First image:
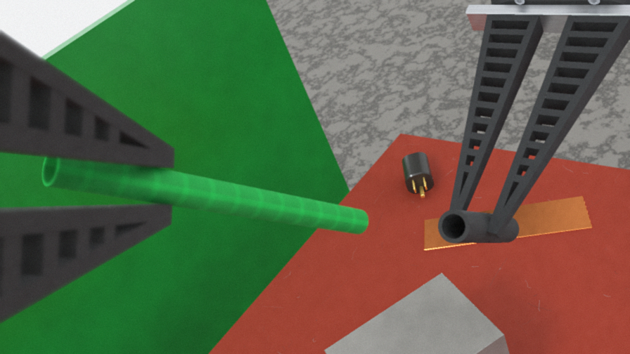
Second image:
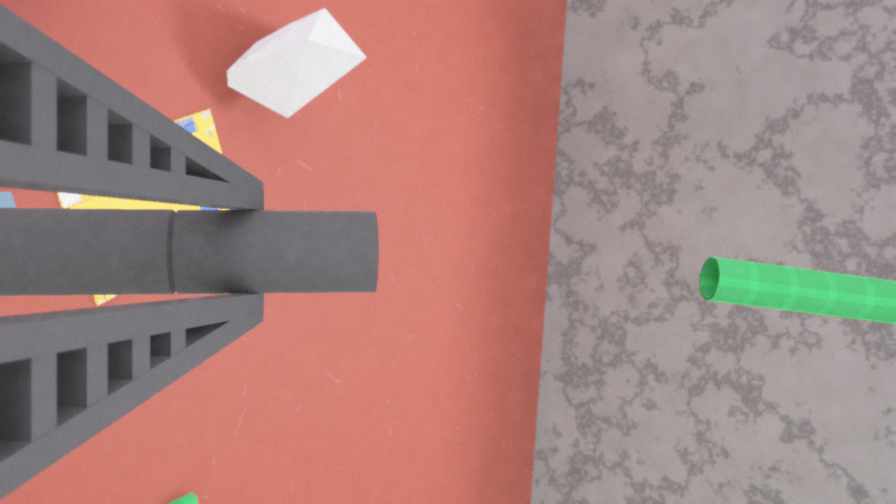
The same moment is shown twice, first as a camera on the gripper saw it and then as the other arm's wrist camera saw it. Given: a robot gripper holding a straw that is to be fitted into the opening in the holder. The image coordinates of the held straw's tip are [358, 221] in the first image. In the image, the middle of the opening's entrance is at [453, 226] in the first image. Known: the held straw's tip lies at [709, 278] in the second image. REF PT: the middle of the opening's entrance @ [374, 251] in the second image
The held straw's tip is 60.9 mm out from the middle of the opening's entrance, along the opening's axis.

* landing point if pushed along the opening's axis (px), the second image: [374, 280]
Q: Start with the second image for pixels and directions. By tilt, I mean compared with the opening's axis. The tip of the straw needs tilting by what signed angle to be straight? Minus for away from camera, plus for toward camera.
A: +3.3°
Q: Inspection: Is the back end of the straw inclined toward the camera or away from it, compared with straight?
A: The back end is inclined 3.3° toward the camera.
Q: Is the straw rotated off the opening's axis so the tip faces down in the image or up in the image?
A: up
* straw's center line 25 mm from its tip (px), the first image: [303, 211]
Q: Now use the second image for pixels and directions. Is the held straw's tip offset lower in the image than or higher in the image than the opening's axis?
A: lower
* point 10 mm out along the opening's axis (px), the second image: [434, 251]
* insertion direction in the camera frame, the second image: [-0.98, 0.00, -0.19]
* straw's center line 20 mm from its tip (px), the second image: [810, 291]
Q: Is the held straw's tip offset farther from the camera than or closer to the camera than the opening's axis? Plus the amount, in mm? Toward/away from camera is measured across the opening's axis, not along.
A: 1.1 mm farther
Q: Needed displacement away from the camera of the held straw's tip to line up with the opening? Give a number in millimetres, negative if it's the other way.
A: -1.1
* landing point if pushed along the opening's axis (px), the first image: [441, 225]
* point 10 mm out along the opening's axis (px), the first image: [442, 225]
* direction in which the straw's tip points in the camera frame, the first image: [0.69, 0.17, 0.70]
